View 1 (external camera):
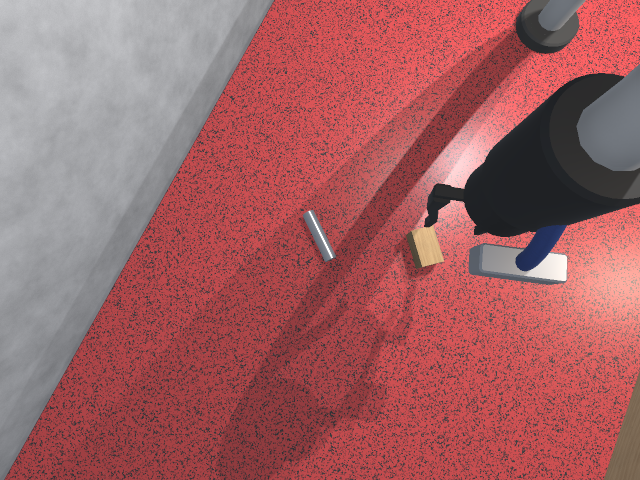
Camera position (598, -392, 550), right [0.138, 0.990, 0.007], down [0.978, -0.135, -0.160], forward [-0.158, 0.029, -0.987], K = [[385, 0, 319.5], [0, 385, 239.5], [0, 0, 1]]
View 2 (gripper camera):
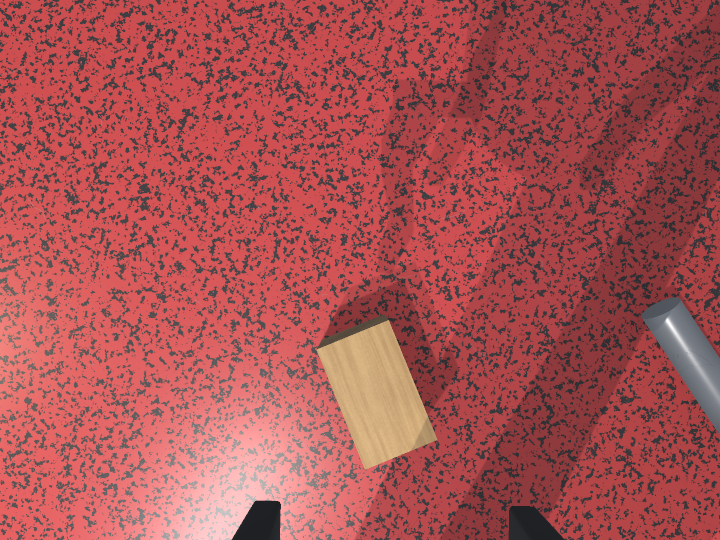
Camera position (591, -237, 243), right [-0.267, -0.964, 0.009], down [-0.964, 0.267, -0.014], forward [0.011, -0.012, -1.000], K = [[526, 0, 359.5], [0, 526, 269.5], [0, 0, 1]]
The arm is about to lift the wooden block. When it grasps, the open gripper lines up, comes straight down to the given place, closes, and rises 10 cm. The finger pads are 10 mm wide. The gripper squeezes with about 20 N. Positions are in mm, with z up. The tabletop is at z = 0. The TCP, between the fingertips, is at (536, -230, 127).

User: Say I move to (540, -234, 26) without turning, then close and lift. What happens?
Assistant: It's held firmly, and lifts cleanly.

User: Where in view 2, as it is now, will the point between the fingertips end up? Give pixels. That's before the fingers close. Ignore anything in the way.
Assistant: (383, 396)
